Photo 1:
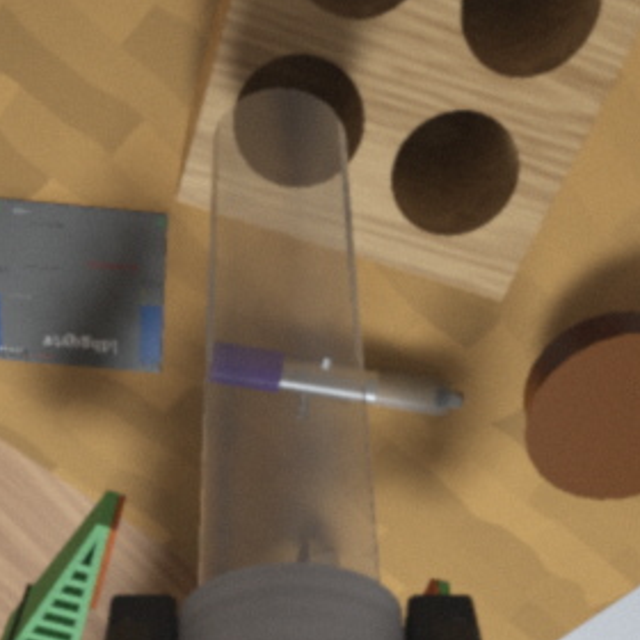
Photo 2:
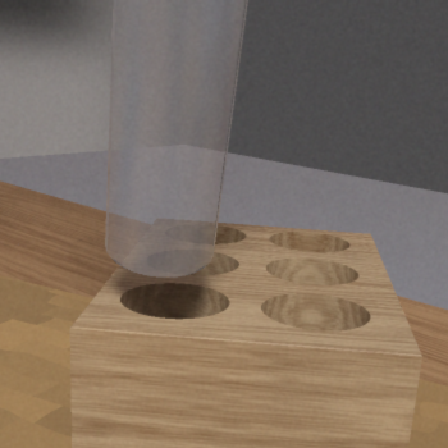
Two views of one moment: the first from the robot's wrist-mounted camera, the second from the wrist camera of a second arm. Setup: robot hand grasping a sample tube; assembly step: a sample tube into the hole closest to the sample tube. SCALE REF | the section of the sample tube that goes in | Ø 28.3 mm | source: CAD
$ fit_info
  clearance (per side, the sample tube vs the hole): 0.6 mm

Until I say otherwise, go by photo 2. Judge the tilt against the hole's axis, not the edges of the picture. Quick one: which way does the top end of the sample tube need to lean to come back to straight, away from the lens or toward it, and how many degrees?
Away from the lens, 17.0°
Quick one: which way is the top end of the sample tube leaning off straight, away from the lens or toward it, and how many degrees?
Toward the lens, 17.0°
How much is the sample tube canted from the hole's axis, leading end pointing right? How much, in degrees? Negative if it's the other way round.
-3.1
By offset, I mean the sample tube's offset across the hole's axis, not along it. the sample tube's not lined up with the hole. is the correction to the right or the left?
to the right
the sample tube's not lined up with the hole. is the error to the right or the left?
to the left
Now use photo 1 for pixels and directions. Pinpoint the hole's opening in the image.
[298, 123]
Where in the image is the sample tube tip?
[279, 145]
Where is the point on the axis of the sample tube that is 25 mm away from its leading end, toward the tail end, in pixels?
[280, 224]
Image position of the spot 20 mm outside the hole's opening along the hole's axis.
[301, 155]
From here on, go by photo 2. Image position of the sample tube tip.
[159, 249]
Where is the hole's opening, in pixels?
[175, 299]
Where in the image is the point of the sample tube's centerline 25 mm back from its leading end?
[167, 162]
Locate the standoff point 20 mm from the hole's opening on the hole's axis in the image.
[177, 227]
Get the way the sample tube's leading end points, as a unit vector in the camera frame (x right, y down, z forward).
[-0.14, 0.80, 0.59]
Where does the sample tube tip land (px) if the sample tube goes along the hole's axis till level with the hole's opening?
[158, 300]
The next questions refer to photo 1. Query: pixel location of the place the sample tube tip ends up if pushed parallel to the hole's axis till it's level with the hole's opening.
[278, 123]
